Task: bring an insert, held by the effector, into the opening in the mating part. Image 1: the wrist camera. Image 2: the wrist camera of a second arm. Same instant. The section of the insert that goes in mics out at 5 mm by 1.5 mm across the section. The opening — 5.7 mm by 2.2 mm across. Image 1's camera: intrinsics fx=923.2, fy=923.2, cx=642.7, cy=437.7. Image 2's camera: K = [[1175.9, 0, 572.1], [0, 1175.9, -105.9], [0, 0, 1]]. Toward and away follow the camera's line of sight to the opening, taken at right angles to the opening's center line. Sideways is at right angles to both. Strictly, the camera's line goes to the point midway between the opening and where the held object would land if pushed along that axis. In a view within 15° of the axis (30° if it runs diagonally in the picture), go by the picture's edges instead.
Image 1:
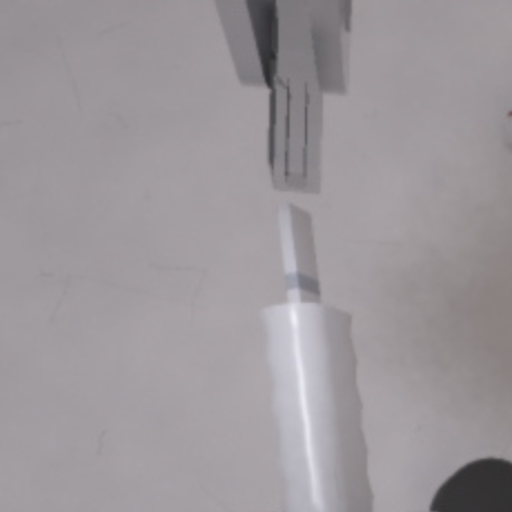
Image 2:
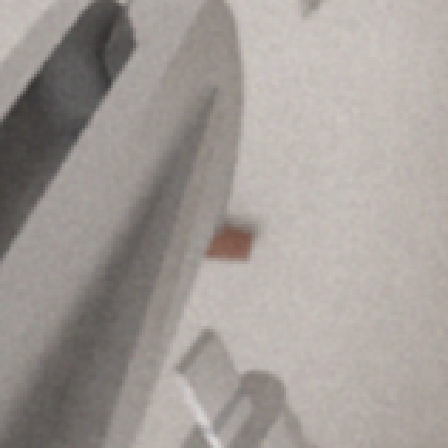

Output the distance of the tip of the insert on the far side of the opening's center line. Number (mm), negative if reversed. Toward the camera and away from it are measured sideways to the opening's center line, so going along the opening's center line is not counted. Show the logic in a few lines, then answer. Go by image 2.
Image 2: leading end at (194, 350), opening at (199, 200)
Image 1: leading end at (294, 209), opening at (295, 180)
Let g be the gap along the axis, d the offset away from image 2's camera, and s the offset to the right in image 2
s ≈ -3.7 mm
In image 2 it looks 12.6 mm out along the axis: 0.69 g - 0.72 d - 0.02 s = 12.6
In image 1 it looks 3.1 mm out along the axis: 0.94 g + 0.32 d + 0.11 s = 3.1
Solving: g = 7.3 mm, d = -10.4 mm
Answer: -10.4
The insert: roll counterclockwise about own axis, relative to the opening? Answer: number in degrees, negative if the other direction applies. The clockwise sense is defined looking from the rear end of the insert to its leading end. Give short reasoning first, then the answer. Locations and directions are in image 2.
Across its leading end, its midline runs from (176, 374) to (211, 327)
Matched to the opening, that would run from (188, 375) to (200, 326)
So it's rolled about 27° counterclockwise
Answer: 27
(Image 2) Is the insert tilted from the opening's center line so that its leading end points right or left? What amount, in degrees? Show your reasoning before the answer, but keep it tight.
Leading end at (194, 350)
10 mm back along its center line: (227, 413)
If it were straight, that would be at (212, 414)
The difference has a component of 14.1 px right
At about 11.46 px/mm, that's 14.1 / 11.46 = 1.2 mm
Its rear end leans asin(1.2 / 10) = 7° that way, so its leading end points left
Answer: left, 7 deg
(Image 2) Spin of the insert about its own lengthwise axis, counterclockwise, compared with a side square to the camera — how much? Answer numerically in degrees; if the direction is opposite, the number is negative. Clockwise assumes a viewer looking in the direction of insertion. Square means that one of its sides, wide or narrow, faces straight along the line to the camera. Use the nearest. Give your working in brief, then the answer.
Across its leading end, its midline runs from (176, 374) to (211, 327)
Square to the camera, that would run from (168, 366) to (220, 335)
So it's rolled about 31° clockwise
Answer: -31
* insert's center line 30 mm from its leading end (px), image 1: (325, 473)
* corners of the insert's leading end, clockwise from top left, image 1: (275, 204), (288, 201), (311, 214), (299, 216)
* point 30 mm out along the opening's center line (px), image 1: (288, 420)
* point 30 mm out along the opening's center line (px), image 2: (246, 387)
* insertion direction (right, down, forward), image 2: [0.01, -0.83, -0.56]
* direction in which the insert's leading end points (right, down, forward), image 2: [-0.13, -0.82, -0.56]
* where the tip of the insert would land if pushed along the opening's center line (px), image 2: (180, 299)
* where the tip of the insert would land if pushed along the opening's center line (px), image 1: (295, 147)
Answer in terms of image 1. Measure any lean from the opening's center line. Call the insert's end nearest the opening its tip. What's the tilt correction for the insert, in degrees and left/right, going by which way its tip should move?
8° right
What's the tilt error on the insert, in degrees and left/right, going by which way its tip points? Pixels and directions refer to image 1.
8° left
